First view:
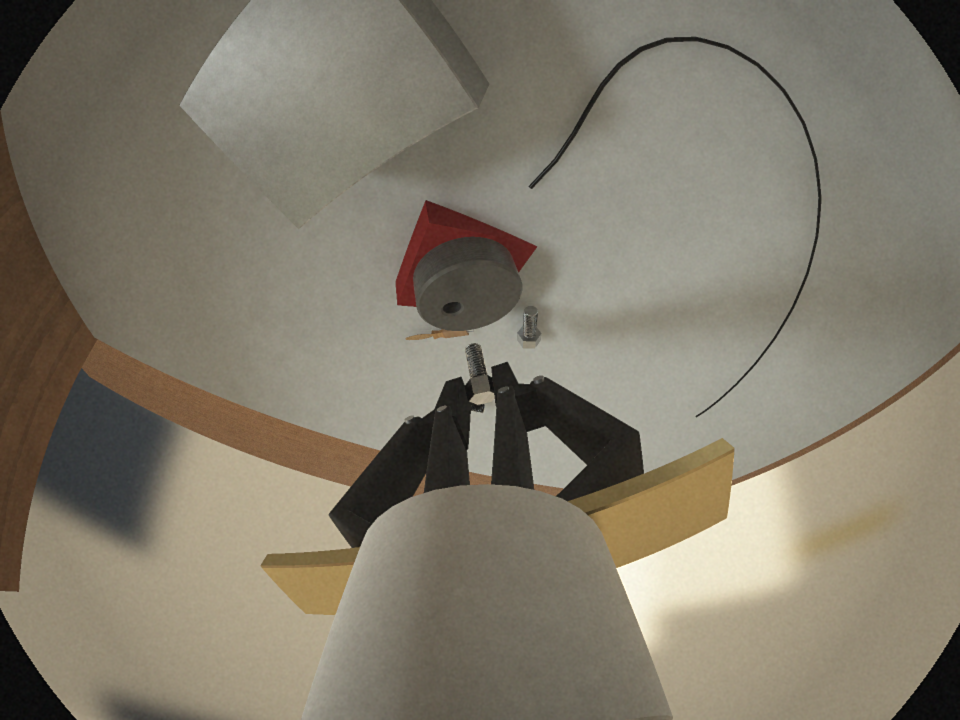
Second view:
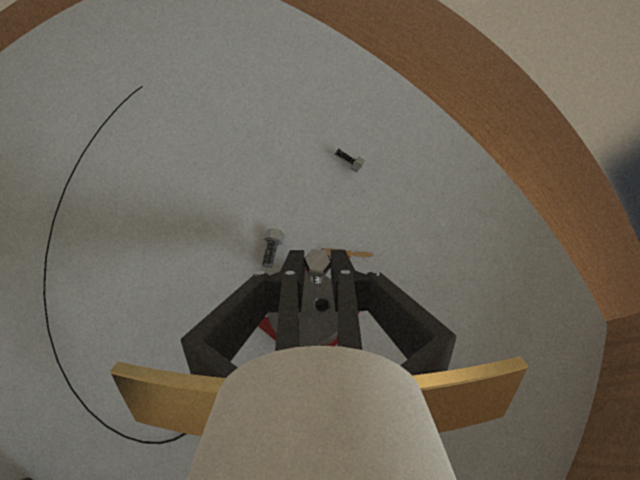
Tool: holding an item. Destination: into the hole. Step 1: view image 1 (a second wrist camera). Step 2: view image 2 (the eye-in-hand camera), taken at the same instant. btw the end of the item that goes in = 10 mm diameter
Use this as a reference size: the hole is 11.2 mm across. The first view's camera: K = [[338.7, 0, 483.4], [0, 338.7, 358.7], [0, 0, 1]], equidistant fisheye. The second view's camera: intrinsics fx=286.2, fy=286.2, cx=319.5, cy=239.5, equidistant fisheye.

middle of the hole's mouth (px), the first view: (452, 309)
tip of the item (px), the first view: (472, 347)
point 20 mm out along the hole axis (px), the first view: (458, 337)
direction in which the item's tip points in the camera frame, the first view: [-0.19, -0.83, 0.52]
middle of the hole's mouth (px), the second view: (322, 304)
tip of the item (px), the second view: (316, 277)
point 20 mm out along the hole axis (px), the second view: (323, 295)
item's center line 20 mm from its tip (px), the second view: (317, 267)
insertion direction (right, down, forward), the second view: [-0.03, 0.52, 0.85]
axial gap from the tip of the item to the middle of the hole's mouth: 21 mm
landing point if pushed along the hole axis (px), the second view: (315, 288)
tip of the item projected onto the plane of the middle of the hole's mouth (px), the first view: (466, 318)

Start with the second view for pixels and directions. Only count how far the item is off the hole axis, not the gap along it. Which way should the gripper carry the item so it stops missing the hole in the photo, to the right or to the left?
It should carry it to the right.

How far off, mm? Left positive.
6 mm

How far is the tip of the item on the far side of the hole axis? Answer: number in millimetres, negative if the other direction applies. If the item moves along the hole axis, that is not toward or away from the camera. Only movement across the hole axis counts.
13

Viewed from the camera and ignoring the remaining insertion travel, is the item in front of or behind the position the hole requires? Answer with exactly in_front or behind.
behind

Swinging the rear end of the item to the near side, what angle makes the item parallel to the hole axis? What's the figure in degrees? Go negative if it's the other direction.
-4

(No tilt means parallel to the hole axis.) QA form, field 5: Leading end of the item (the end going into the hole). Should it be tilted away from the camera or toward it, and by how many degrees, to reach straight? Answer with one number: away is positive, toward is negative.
-4°
